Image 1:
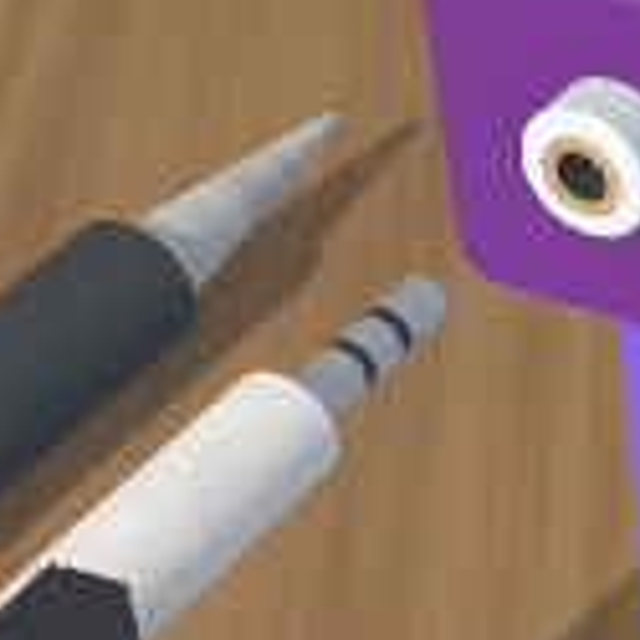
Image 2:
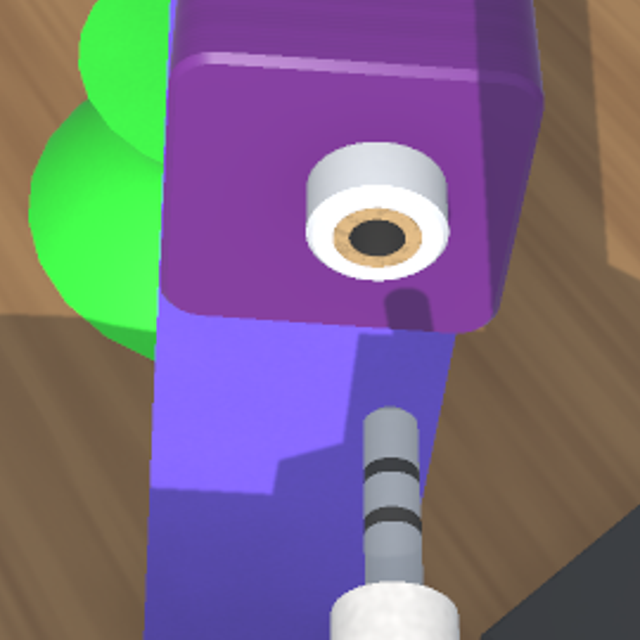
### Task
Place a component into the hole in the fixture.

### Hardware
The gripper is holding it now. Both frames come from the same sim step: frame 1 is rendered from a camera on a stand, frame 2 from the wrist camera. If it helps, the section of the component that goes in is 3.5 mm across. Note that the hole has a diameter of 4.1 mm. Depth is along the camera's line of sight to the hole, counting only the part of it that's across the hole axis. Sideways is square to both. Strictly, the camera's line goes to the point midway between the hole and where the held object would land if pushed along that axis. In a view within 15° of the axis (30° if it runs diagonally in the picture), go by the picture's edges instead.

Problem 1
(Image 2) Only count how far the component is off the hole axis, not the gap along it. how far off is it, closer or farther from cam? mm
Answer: closer, 2.1 mm
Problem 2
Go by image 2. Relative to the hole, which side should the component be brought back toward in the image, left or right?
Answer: Left
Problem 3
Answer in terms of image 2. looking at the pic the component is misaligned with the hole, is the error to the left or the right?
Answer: to the right
